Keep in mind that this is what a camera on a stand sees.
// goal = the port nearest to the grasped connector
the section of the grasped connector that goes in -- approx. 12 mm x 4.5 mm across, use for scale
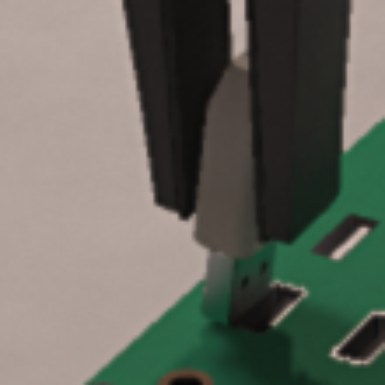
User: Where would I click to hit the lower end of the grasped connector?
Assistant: (235, 304)

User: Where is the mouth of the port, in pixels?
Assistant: (268, 308)

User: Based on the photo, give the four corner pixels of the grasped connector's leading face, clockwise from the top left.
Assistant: (199, 315), (243, 281), (270, 292), (227, 327)

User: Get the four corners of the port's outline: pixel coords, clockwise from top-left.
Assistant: (230, 324), (275, 283), (305, 292), (261, 333)

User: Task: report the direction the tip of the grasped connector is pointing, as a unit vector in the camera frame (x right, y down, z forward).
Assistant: [-0.17, 0.77, 0.61]

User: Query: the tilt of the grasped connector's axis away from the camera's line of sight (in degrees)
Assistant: 58°

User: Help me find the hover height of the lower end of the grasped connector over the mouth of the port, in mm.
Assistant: 0.8 mm

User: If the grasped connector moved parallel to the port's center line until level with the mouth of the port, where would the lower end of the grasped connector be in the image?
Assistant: (235, 309)

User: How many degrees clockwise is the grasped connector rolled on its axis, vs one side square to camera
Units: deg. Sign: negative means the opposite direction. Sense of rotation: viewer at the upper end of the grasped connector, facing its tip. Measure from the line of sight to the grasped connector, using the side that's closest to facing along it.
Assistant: 27

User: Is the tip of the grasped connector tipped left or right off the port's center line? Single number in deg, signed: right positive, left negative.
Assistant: -8

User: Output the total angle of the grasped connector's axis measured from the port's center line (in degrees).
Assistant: 8°

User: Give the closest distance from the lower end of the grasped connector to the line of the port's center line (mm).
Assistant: 4.5 mm
